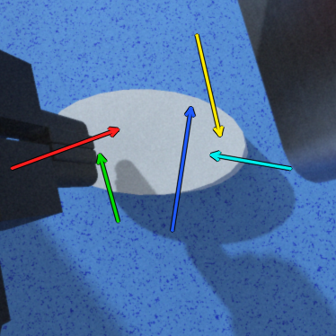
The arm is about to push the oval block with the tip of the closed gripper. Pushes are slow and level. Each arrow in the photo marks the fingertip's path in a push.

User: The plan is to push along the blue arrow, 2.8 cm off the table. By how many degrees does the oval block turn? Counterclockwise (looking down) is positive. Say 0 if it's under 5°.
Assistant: 54
